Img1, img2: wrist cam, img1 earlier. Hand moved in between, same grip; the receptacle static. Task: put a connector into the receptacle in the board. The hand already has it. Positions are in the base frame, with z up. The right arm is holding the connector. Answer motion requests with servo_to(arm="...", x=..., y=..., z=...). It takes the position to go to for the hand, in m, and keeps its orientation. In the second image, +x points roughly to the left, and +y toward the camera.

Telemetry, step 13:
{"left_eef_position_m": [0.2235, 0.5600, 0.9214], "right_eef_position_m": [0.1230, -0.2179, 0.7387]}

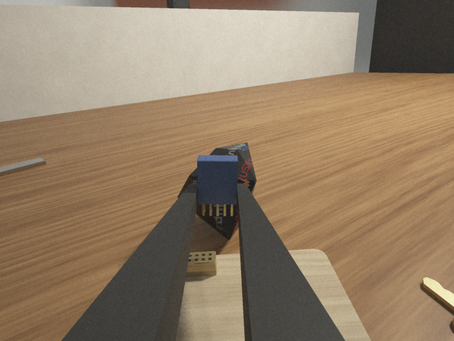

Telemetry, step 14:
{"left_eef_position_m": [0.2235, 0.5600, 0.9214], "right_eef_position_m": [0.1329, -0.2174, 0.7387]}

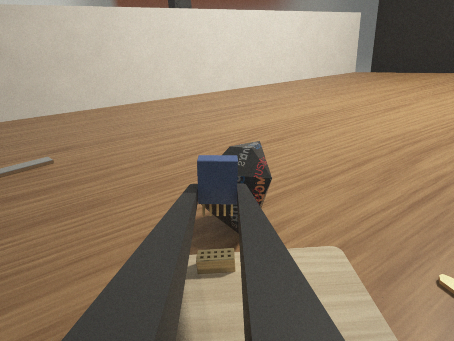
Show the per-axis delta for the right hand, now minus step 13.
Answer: [0.0099, 0.0005, 0.0000]

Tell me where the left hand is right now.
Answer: [0.2235, 0.5600, 0.9214]

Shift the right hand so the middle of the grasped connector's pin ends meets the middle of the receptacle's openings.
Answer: servo_to(arm="right", x=0.1362, y=-0.2134, z=0.7173)
